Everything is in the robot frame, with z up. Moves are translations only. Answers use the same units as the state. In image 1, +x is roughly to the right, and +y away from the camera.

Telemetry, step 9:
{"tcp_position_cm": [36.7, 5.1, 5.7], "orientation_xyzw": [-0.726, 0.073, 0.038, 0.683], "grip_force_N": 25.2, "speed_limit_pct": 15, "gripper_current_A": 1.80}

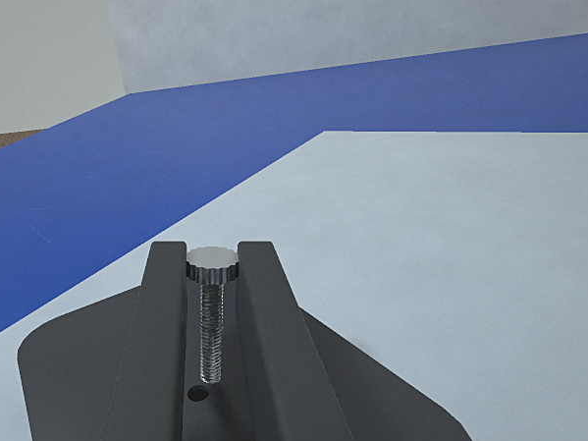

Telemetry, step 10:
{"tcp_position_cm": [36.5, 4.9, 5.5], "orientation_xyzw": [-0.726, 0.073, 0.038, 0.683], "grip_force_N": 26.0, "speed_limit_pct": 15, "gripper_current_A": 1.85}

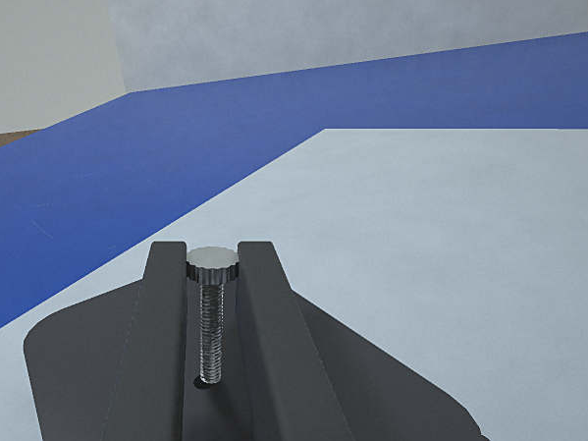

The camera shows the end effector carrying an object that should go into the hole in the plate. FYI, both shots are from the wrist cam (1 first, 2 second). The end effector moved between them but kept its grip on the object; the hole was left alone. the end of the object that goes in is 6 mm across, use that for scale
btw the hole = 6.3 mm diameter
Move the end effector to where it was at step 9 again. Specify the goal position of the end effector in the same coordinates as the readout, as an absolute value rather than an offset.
[36.7, 5.1, 5.7]

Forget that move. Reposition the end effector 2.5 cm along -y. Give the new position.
[36.5, 2.4, 5.5]
